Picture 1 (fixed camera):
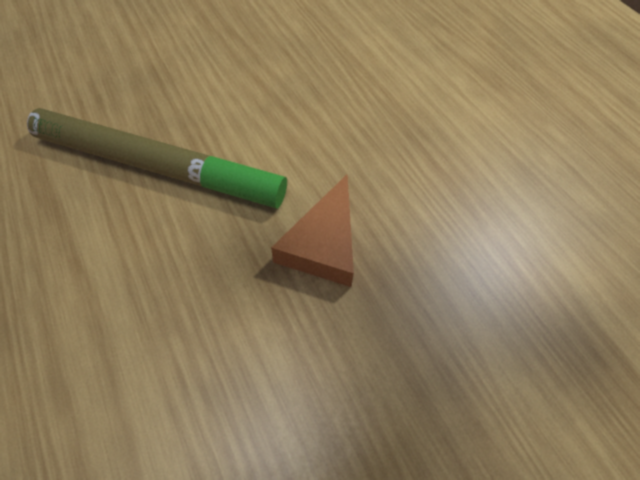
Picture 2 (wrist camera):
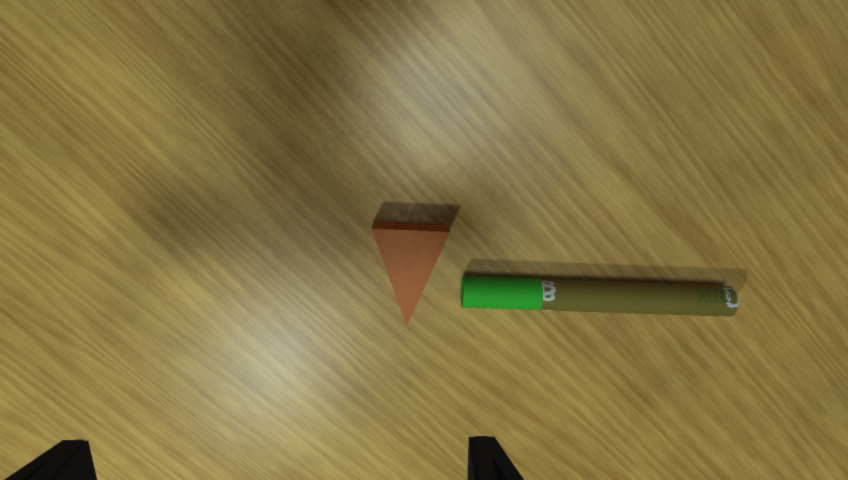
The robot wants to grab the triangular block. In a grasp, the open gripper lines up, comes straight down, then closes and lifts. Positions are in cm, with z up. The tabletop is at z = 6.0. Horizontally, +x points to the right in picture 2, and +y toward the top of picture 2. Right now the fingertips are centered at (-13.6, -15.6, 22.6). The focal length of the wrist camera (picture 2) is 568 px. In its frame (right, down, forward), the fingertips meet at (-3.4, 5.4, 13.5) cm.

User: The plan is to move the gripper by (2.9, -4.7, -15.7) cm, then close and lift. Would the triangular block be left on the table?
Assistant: No
